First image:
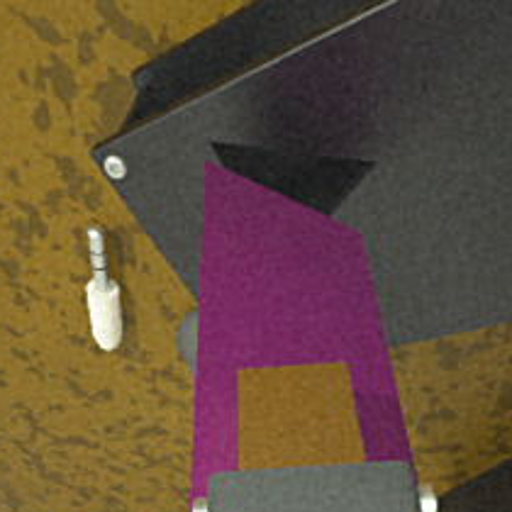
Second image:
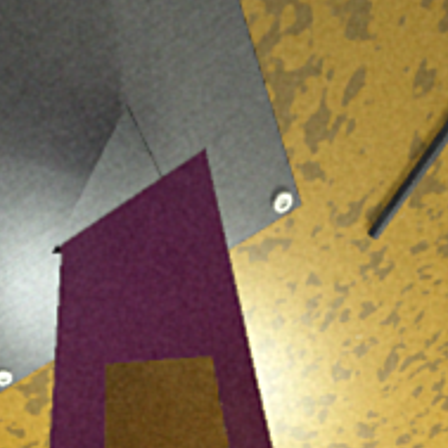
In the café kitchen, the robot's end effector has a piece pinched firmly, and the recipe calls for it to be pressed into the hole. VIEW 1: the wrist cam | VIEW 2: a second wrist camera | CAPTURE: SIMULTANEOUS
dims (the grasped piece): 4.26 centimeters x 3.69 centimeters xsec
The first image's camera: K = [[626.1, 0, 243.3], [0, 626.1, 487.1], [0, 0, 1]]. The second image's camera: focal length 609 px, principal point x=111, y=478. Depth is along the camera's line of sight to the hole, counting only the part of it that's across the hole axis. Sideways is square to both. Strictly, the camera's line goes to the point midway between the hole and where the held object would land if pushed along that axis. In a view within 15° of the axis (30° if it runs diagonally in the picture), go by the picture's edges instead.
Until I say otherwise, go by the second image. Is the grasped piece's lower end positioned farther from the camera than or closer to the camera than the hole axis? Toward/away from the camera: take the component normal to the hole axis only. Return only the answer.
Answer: farther
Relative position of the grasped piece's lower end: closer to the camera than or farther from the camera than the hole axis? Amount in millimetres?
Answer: 2 mm farther
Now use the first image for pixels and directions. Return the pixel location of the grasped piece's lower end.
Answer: x=263, y=240
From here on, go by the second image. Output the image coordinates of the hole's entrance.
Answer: x=124, y=204
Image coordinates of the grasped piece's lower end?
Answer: x=154, y=236
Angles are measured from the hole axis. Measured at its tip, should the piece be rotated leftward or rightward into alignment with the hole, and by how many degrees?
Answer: Leftward, 13.1°
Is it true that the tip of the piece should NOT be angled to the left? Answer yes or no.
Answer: no
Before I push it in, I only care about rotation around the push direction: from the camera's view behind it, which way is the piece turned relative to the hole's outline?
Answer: Clockwise
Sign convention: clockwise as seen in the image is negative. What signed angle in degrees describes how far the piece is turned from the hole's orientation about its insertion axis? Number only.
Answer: -24.0
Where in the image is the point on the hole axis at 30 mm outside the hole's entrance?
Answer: x=152, y=254
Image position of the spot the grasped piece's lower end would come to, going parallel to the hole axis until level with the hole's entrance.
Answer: x=136, y=205
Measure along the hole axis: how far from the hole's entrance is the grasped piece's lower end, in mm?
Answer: 19 mm
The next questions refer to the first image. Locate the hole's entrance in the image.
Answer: x=288, y=196
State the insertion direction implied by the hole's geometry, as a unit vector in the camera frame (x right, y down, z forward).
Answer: [0.18, -0.85, 0.50]
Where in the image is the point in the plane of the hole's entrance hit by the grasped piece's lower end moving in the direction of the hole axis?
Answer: x=275, y=193
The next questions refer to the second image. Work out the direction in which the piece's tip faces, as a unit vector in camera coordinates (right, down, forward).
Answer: [-0.02, -0.80, 0.60]
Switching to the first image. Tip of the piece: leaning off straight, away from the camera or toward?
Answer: Away
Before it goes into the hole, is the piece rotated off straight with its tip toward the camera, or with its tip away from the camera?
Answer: It's rotated with its tip away from the camera.
